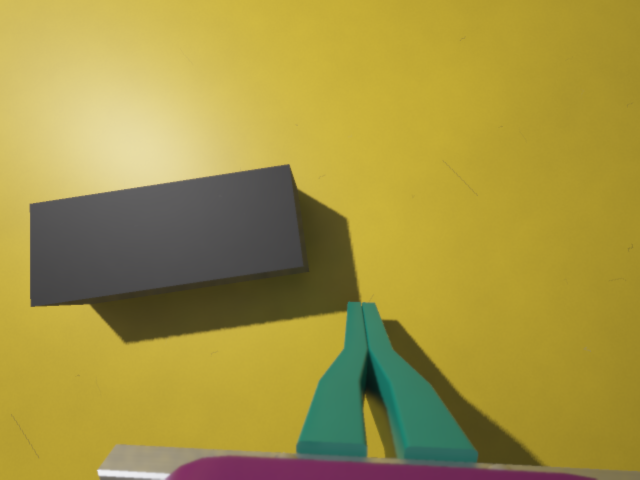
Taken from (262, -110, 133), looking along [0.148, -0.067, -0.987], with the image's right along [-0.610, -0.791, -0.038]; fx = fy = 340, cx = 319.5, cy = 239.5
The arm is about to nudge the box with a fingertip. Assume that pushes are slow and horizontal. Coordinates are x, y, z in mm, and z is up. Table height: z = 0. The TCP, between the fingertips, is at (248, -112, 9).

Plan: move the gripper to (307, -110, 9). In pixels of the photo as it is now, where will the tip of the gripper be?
(260, 199)

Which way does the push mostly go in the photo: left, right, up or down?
up

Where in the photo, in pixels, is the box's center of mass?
(180, 240)

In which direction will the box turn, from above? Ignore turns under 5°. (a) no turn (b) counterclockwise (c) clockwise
b

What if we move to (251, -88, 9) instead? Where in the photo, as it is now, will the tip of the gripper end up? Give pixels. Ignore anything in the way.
(301, 359)

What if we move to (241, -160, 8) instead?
(475, 256)
